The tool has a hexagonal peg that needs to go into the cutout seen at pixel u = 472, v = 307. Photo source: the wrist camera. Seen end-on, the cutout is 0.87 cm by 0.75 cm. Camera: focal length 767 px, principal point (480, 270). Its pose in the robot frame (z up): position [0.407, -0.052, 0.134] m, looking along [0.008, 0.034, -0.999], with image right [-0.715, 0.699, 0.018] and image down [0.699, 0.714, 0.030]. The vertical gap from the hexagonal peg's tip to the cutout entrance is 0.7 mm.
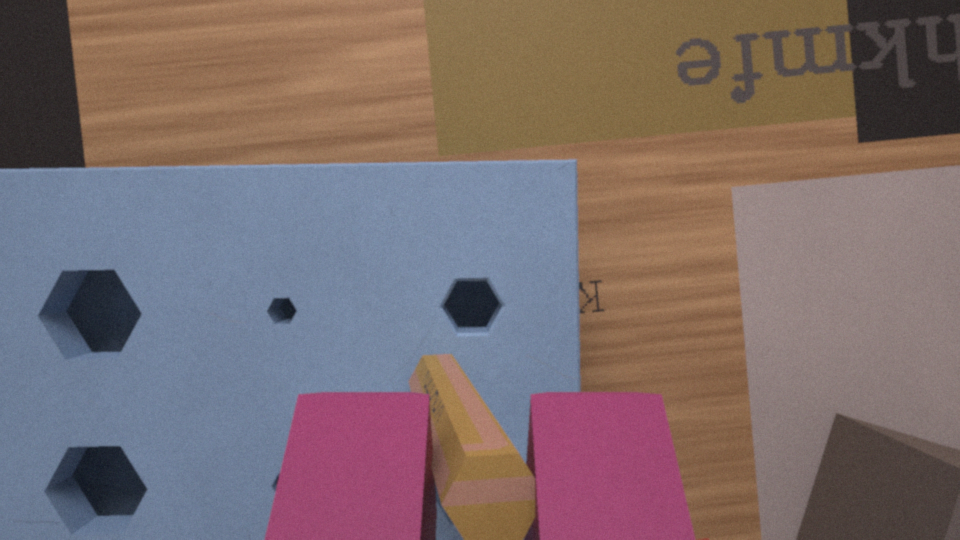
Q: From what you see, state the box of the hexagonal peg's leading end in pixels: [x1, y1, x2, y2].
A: [410, 353, 465, 405]
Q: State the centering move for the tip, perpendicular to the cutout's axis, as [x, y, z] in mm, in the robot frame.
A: [-10.8, -4.0, 0.0]
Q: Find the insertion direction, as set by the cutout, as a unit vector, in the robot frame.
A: [0.00, 0.00, -1.00]
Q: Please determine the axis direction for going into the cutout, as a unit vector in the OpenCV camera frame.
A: [-0.02, -0.03, 1.00]
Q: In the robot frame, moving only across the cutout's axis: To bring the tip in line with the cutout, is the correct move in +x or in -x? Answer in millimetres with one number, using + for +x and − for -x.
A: -10.8
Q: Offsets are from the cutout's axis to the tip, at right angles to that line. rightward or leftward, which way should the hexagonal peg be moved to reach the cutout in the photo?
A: rightward
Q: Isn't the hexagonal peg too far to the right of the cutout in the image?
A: No
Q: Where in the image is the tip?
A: (437, 379)
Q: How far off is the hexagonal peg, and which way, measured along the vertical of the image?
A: 10.3 mm toward the bottom
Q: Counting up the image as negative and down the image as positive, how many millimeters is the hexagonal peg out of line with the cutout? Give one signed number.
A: +10.3 mm
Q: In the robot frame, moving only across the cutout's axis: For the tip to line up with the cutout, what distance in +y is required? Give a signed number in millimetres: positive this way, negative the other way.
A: -4.0
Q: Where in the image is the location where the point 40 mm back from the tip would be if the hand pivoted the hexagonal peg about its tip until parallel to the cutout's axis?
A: (421, 456)
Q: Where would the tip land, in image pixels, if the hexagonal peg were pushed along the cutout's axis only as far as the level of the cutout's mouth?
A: (438, 378)
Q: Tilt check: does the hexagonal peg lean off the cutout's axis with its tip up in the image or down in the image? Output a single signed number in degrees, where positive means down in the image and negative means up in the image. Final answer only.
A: -1
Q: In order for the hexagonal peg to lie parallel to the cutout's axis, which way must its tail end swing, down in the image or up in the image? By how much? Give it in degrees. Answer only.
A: Up, 1°
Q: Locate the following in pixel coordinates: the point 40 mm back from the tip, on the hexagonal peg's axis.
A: (477, 464)
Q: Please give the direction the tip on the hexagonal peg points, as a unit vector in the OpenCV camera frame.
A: [-0.14, -0.05, 0.99]
